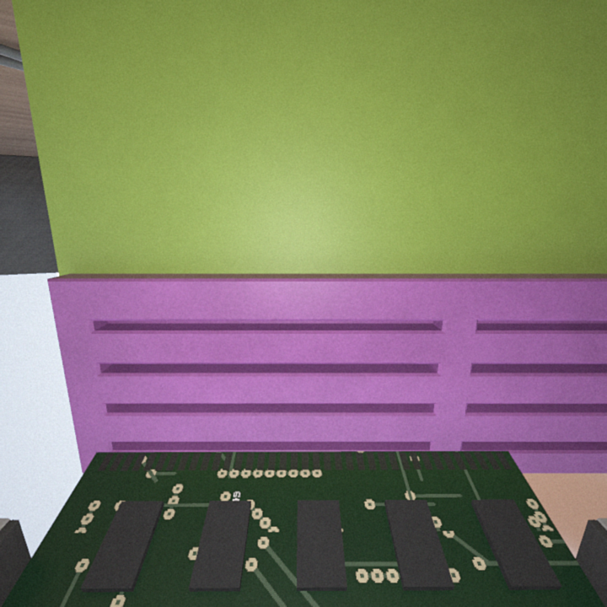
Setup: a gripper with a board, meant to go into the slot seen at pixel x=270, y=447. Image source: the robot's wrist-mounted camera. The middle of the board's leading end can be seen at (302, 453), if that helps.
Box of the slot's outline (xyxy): [114, 443, 427, 451]
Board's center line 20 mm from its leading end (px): (303, 581)
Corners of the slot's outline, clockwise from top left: (114, 443), (427, 443), (426, 451), (115, 451)
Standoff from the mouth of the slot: 16.1 mm
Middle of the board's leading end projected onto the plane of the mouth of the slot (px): (303, 407)
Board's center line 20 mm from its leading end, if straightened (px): (302, 555)
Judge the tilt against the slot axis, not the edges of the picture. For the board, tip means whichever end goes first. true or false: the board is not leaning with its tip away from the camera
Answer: true
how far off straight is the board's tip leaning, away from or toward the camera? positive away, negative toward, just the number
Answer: -15°
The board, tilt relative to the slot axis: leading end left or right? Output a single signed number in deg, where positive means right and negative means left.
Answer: -1
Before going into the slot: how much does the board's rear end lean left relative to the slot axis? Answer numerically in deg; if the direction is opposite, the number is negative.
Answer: -1
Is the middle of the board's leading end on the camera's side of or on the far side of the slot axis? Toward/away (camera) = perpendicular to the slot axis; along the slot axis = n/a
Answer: Camera's side
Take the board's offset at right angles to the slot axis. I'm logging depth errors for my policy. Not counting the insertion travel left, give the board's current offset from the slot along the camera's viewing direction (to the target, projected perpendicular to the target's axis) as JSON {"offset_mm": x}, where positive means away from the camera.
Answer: {"offset_mm": -11.4}
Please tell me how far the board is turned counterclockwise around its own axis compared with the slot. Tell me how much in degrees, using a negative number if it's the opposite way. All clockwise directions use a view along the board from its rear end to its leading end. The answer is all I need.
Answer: 0
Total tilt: 15°
